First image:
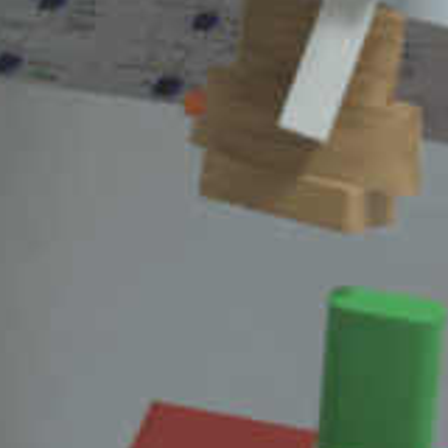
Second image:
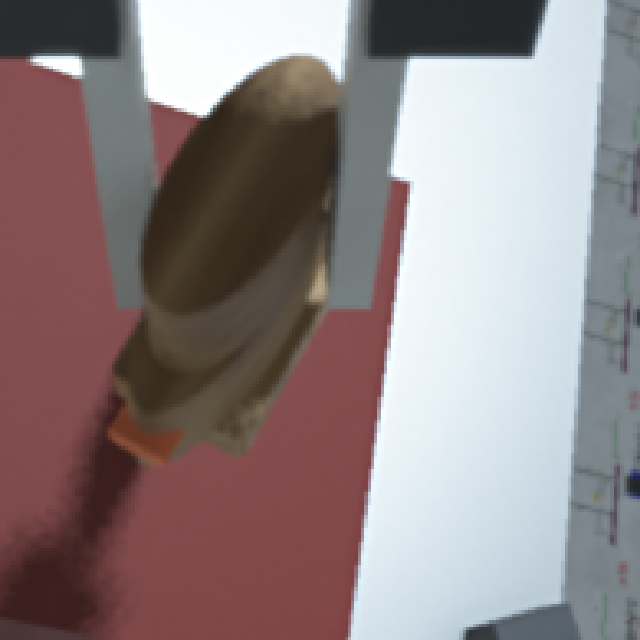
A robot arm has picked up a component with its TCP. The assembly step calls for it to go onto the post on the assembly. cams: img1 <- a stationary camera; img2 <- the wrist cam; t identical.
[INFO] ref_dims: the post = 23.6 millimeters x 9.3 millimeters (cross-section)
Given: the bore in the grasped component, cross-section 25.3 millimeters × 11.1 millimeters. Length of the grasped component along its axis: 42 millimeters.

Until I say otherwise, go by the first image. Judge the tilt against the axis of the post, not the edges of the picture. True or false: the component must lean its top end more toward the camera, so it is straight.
True
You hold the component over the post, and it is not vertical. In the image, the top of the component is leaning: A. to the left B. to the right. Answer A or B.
B
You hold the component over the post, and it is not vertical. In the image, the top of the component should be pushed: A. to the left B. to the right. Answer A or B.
A
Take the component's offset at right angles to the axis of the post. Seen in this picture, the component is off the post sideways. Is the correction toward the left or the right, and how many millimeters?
Toward the right, 19.7 mm
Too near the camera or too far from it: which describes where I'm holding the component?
Too far from it.
